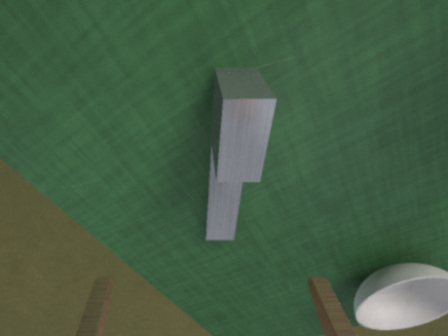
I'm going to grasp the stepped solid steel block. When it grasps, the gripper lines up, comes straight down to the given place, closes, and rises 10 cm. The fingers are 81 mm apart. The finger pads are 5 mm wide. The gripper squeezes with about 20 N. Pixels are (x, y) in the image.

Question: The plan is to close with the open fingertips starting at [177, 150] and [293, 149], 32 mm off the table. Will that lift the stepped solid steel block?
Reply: Yes.
